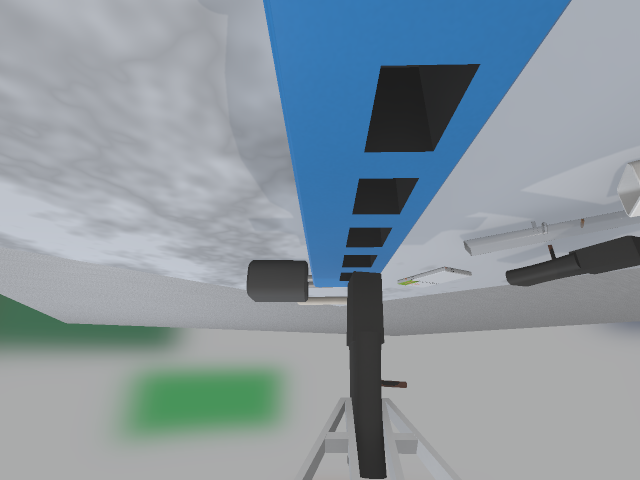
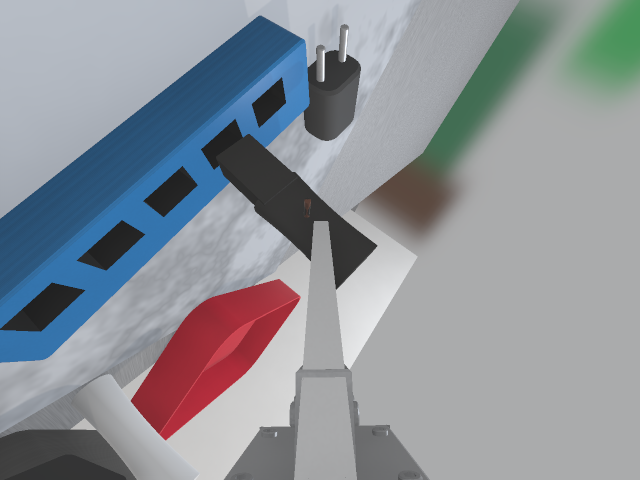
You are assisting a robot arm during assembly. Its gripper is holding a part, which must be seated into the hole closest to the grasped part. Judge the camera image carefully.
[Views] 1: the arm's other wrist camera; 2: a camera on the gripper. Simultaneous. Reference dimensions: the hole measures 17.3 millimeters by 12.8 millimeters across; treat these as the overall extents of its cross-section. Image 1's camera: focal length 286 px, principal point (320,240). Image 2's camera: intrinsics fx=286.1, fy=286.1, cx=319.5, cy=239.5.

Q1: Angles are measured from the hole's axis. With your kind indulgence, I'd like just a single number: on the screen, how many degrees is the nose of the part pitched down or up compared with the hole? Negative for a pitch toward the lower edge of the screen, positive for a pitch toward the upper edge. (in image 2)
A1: +6°
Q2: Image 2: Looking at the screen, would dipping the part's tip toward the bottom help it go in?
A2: Yes
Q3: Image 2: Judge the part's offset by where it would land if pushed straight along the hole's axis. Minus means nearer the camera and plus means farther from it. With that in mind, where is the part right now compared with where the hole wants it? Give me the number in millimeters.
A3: -1.7 mm
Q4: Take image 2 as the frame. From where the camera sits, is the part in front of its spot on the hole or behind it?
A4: in front
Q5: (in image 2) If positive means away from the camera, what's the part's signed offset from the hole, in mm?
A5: -1.7 mm
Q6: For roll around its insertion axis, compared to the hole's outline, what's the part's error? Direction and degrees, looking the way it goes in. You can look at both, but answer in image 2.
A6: Clockwise 4°
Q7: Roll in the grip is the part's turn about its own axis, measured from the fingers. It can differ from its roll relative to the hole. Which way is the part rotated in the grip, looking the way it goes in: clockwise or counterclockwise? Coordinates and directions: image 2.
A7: clockwise
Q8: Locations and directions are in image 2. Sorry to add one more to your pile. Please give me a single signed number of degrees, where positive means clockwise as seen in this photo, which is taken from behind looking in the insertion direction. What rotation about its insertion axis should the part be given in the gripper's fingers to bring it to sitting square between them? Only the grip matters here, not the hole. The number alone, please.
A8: -4
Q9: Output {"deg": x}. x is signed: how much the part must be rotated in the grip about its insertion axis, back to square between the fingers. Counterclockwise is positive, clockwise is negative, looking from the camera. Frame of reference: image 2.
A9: {"deg": 4}
